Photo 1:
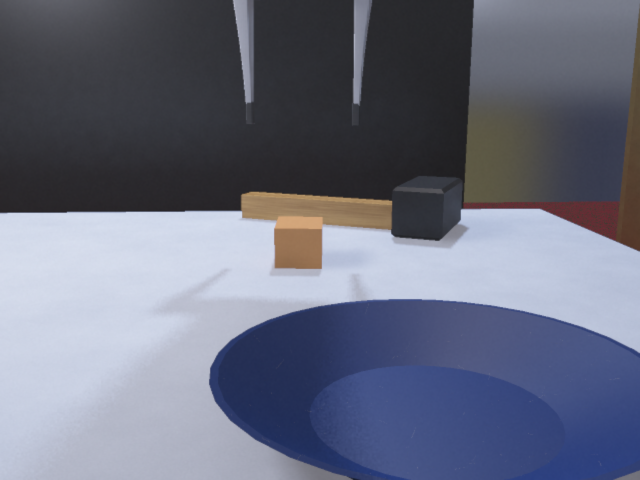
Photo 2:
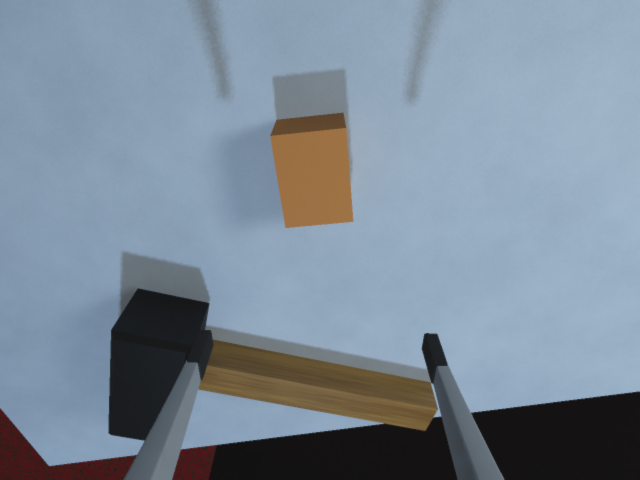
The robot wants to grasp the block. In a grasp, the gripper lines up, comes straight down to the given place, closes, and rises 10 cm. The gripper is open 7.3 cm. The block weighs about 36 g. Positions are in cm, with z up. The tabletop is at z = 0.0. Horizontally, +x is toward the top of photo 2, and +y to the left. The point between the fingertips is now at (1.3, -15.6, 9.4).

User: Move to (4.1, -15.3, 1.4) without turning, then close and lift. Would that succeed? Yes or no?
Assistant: Yes

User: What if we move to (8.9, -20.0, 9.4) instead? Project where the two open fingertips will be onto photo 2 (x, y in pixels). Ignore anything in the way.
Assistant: (346, 118) and (625, 123)

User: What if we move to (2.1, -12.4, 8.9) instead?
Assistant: (121, 311) and (330, 314)

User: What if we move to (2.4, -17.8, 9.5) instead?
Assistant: (273, 316) and (492, 319)
